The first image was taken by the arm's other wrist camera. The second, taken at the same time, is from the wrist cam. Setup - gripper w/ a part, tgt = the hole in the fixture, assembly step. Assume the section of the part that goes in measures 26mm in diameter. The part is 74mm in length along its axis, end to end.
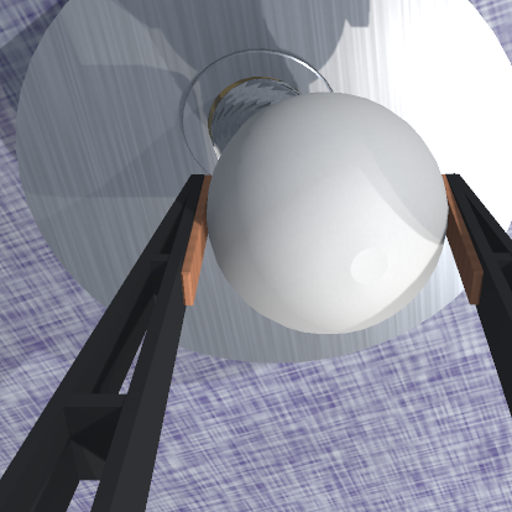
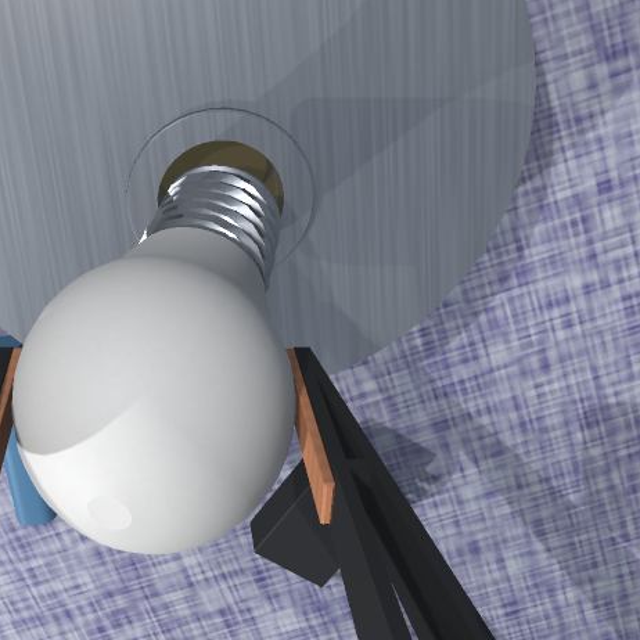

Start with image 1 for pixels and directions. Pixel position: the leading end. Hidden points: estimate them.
x=260, y=126
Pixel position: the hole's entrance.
x=261, y=126
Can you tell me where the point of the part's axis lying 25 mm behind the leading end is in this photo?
x=285, y=159
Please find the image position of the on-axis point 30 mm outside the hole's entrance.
x=254, y=188
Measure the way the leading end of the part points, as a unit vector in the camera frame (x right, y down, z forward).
[-0.26, -0.30, 0.91]
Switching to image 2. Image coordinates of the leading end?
x=222, y=215
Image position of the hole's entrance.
x=220, y=200
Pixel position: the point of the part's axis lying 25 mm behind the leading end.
x=195, y=284
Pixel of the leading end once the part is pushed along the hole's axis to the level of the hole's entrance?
x=220, y=208
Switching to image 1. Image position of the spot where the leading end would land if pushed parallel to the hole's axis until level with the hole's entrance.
x=260, y=120
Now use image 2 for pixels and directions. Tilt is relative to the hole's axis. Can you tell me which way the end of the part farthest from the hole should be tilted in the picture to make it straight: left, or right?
Right
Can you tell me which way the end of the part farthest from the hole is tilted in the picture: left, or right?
Left
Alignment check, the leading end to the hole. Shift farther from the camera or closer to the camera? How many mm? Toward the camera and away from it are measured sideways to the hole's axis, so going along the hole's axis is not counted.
2 mm closer
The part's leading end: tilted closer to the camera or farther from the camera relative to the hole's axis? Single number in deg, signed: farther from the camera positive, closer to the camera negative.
-6
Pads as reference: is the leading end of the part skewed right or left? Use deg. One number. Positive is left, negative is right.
-16
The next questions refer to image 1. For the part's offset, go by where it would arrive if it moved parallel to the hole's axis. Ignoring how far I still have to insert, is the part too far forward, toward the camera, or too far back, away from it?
It's too far forward.
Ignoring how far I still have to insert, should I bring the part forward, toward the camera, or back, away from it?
I should bring it back.
